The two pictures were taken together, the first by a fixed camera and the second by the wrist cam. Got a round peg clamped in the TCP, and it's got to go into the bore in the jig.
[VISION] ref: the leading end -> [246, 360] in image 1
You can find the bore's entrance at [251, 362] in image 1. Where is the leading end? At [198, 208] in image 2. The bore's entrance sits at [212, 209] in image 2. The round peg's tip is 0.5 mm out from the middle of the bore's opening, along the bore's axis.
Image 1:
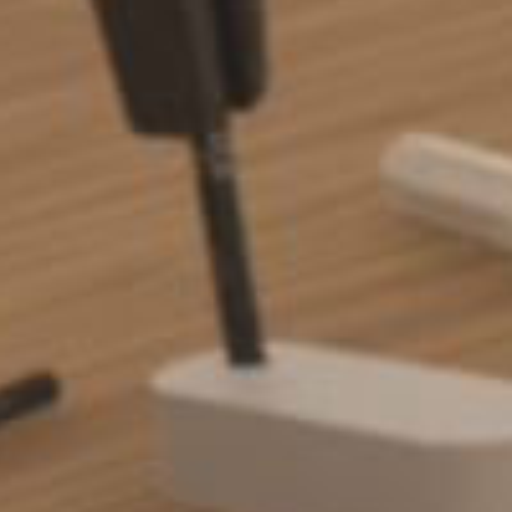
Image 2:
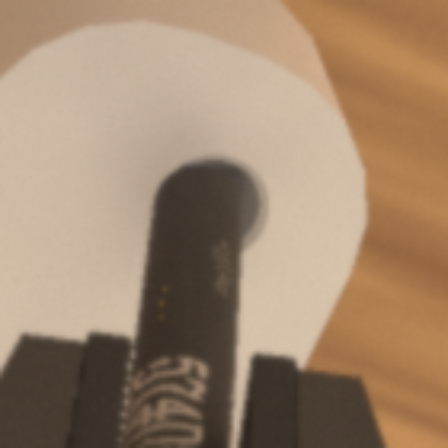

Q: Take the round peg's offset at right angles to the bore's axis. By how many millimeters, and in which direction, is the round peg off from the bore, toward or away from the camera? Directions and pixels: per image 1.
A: 0.7 mm toward the camera
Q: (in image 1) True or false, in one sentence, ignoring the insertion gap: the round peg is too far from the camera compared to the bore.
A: False, it is not too far from the camera.
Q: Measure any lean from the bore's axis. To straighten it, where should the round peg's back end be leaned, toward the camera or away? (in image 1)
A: It should be leaned away from the camera.
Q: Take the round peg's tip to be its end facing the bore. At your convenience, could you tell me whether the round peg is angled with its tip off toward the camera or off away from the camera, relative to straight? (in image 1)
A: Away
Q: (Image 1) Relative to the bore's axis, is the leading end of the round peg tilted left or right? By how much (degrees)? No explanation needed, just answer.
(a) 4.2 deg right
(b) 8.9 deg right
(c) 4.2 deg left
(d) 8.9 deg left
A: a
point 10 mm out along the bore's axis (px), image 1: [245, 289]
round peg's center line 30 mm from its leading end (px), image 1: [209, 145]
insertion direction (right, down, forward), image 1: [0.11, 0.89, 0.43]
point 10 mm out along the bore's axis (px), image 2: [230, 279]
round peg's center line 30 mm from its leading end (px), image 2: [176, 440]
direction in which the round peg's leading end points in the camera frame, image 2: [0.07, -0.52, 0.85]
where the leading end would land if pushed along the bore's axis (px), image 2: [197, 204]
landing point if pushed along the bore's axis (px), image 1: [246, 364]
